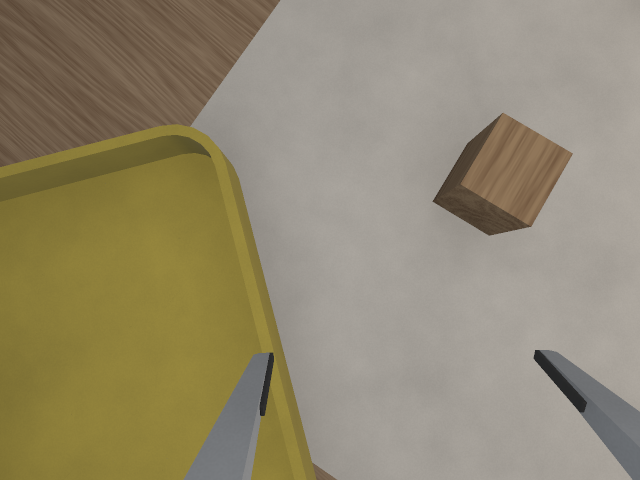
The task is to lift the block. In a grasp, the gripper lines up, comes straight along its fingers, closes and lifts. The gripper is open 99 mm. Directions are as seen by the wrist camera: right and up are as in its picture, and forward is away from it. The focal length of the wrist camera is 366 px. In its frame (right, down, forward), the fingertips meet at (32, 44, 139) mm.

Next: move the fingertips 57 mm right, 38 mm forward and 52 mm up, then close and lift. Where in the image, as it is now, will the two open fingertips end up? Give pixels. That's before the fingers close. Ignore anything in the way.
(401, 223) and (604, 221)

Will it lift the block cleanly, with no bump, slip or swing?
No
